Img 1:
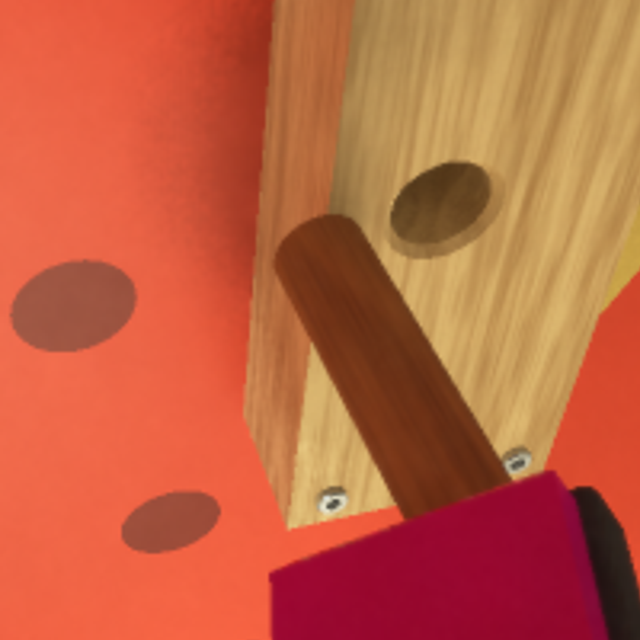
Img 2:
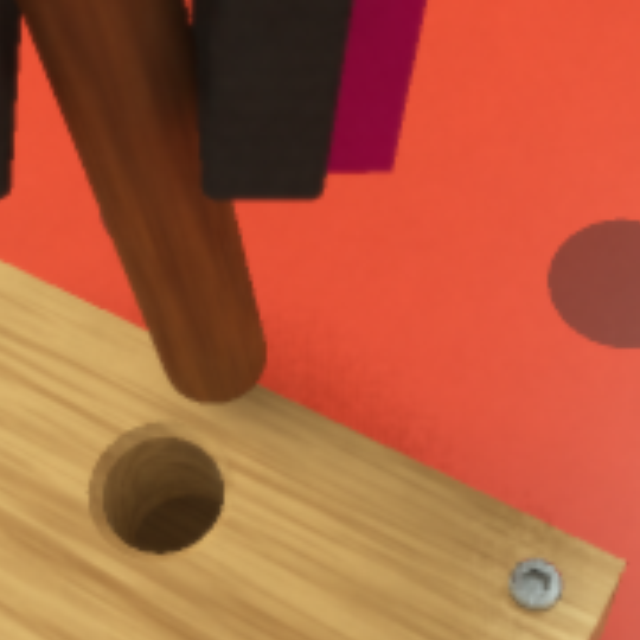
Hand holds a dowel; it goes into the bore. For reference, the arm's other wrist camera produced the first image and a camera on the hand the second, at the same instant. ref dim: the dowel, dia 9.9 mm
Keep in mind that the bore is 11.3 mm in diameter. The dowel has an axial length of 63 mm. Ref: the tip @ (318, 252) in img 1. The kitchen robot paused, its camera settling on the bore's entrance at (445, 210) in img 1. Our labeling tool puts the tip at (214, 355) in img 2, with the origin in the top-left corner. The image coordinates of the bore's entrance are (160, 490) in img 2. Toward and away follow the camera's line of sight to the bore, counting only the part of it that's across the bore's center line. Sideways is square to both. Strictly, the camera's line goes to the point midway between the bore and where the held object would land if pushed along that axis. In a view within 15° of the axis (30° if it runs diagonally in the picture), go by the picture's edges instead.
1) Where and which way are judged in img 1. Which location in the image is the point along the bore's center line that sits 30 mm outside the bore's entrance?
(572, 427)

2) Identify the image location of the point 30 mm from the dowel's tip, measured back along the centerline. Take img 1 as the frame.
(440, 469)

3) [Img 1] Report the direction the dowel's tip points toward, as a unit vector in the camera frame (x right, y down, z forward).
[-0.31, -0.71, 0.63]

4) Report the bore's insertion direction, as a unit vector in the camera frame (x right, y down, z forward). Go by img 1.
[-0.28, -0.73, 0.62]

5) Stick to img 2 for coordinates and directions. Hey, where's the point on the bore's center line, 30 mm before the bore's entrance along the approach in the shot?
(94, 340)

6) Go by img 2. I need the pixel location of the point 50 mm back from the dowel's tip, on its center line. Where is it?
(116, 43)

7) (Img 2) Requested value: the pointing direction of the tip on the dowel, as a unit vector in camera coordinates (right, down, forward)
[0.19, 0.44, 0.88]

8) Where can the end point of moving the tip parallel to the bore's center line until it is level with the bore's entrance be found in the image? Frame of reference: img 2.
(215, 357)

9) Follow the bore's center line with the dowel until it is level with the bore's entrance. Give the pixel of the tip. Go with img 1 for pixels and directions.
(317, 249)
